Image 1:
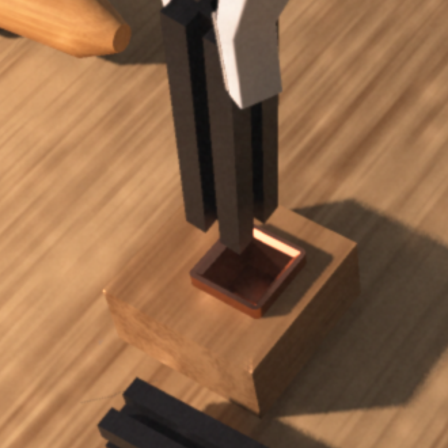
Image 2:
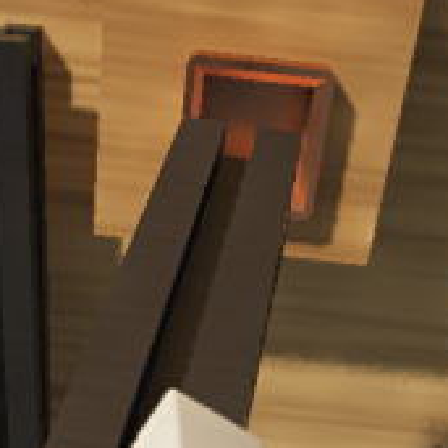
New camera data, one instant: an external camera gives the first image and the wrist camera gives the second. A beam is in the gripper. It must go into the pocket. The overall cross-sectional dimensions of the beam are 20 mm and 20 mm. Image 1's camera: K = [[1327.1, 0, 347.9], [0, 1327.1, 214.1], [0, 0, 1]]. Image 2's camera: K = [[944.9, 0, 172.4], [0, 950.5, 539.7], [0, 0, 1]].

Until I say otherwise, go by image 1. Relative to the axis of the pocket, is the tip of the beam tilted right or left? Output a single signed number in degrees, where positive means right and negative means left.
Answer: -4

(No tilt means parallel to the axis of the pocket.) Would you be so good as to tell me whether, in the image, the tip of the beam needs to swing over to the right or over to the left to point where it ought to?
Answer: It needs to swing 4° over to the right.

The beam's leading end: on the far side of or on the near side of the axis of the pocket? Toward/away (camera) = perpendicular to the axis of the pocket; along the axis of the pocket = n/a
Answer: Near side

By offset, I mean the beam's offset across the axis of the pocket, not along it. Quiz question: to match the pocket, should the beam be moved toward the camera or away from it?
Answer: Away from it

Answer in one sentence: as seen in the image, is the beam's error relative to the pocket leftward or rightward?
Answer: Its error is leftward.

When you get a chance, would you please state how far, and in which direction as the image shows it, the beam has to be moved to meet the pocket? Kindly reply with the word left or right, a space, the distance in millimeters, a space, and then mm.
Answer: right 1.8 mm

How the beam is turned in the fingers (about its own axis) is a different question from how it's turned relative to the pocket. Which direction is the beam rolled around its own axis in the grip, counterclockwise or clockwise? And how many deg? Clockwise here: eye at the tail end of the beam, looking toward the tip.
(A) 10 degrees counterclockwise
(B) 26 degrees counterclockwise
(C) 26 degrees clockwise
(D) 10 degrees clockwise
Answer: B

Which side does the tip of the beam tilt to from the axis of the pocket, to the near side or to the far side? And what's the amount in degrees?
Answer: Far side, 12 degrees

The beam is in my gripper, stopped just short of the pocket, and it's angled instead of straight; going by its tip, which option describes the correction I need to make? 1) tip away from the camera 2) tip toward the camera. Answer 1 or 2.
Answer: 2

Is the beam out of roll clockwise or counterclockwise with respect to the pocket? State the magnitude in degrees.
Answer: 0 degrees

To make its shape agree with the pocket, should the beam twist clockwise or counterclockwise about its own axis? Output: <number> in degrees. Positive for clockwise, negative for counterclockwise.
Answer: 0
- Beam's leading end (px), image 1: [232, 213]
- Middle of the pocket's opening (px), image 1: [247, 262]
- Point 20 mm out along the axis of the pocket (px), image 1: [240, 223]
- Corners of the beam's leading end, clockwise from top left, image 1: [225, 174], [278, 206], [239, 254], [186, 220]
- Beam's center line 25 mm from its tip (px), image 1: [229, 172]
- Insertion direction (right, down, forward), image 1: [0.05, 0.63, 0.78]
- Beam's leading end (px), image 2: [236, 182]
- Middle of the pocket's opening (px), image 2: [251, 141]
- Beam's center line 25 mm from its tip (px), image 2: [213, 259]
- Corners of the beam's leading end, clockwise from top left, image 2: [182, 115], [303, 133], [284, 244], [174, 227]
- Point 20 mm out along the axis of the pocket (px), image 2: [251, 171]
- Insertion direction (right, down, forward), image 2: [0.07, -0.60, 0.80]
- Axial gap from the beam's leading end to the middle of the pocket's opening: 27.6 mm
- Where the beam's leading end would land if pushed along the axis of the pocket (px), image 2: [238, 140]
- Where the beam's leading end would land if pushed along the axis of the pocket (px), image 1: [242, 268]

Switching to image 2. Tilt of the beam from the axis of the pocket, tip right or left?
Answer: Right

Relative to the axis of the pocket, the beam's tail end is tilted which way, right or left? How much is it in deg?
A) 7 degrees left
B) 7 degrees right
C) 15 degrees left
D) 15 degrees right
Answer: A

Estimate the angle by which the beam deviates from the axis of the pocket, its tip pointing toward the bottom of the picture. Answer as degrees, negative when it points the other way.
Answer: -10
